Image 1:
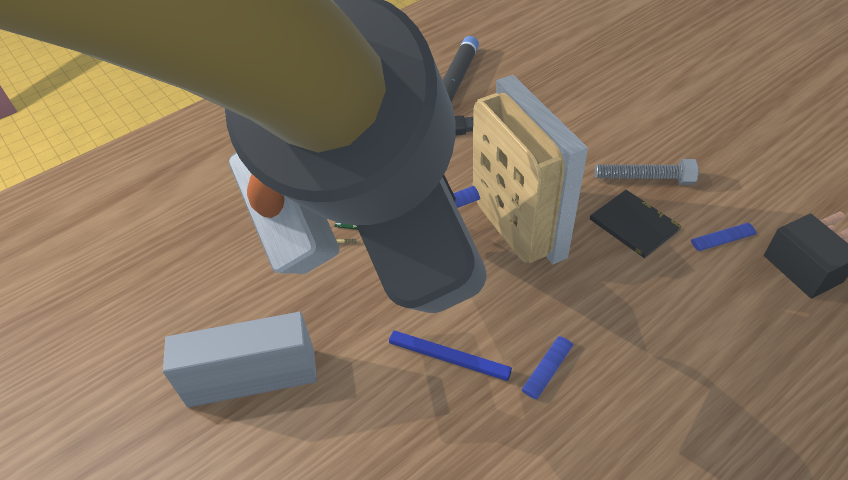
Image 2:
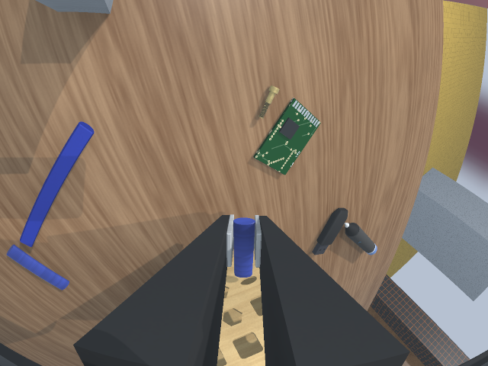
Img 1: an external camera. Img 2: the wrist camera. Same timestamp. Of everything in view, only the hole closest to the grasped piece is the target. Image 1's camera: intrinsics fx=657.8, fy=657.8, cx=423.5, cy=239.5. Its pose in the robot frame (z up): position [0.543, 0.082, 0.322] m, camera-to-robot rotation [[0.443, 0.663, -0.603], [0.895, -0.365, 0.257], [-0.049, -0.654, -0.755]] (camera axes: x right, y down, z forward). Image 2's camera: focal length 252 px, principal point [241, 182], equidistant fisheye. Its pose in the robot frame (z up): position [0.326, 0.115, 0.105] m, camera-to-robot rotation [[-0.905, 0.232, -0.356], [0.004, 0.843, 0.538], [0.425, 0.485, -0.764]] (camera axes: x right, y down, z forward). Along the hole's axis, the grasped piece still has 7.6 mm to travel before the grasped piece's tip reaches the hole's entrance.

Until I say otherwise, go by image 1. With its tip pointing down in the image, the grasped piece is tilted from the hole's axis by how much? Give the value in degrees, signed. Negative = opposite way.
0.9

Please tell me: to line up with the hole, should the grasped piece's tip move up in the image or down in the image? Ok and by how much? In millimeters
2.7 mm up

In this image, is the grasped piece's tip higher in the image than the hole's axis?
No

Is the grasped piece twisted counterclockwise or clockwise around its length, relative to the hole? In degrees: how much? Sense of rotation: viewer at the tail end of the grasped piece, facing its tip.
26.3° clockwise

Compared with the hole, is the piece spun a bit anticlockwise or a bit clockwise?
clockwise

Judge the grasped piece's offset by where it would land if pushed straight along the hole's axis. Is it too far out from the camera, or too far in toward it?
Too far in toward the camera, 2.0 mm.

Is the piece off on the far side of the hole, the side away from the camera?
No
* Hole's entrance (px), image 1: [484, 184]
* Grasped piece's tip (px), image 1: [477, 192]
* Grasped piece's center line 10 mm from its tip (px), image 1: [462, 197]
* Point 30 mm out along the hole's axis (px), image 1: [442, 201]
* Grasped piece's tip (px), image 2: [243, 274]
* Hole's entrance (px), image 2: [248, 280]
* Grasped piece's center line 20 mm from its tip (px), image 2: [243, 251]
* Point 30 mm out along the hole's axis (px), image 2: [249, 245]
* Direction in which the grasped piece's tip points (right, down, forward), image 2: [-0.01, 0.83, 0.55]
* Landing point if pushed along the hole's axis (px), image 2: [243, 282]
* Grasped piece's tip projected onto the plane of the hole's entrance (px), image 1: [487, 188]
